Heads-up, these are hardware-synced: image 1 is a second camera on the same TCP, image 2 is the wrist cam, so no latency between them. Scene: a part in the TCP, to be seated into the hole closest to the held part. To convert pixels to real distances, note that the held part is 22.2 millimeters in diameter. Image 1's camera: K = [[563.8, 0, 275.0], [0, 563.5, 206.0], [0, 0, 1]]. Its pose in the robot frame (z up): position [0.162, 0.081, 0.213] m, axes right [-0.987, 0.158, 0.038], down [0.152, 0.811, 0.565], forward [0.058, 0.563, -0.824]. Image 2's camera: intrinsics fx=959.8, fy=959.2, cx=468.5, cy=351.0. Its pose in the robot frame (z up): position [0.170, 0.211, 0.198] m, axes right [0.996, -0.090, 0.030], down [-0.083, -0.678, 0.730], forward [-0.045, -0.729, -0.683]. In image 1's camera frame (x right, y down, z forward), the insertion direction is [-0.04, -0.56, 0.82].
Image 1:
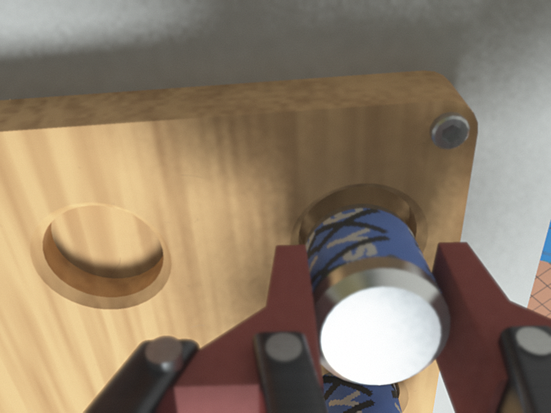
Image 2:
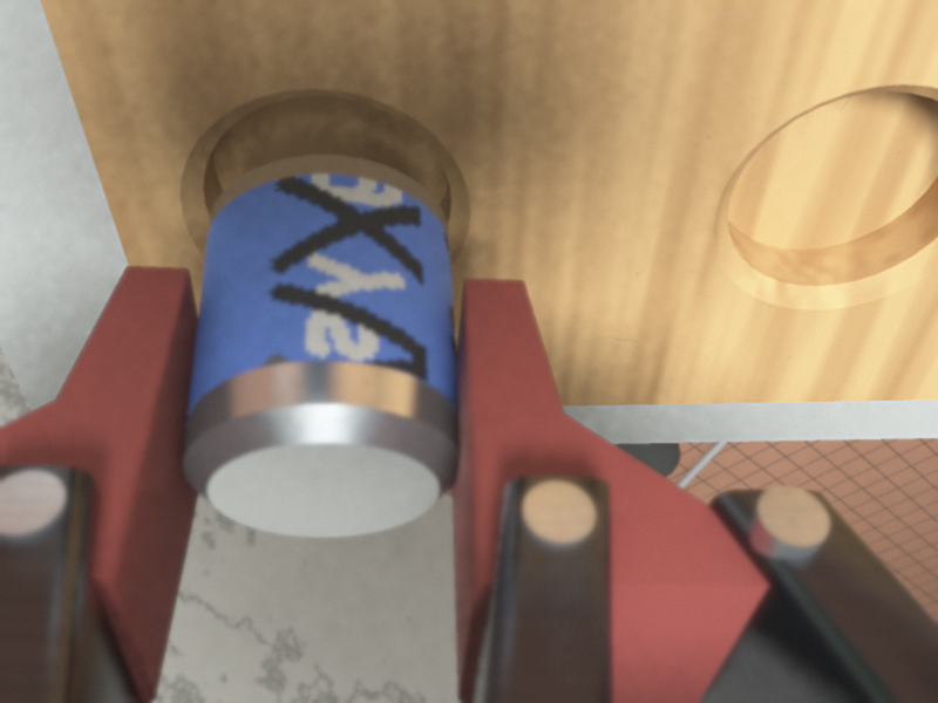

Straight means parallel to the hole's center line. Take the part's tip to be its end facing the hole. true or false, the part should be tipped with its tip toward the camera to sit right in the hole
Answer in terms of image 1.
true
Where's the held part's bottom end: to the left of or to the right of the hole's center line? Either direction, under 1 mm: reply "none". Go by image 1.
none
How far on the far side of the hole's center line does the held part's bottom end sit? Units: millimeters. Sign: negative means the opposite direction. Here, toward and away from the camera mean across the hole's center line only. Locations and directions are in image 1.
+0.6
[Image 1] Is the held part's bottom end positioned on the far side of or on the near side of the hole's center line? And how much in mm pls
0.6 mm to the far side
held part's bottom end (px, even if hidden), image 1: (357, 250)
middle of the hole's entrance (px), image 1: (358, 241)
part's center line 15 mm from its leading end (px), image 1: (368, 291)
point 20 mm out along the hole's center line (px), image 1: (377, 313)
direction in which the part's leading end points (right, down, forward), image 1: [0.01, -0.40, 0.91]
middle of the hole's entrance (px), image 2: (327, 215)
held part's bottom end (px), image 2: (330, 221)
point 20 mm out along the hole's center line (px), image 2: (310, 367)
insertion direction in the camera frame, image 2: [-0.03, -0.73, 0.68]
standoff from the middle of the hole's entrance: 1.9 mm
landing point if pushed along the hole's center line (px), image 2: (332, 209)
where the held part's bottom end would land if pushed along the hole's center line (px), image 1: (356, 244)
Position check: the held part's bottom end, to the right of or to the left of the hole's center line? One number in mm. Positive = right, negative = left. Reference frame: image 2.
+0.4
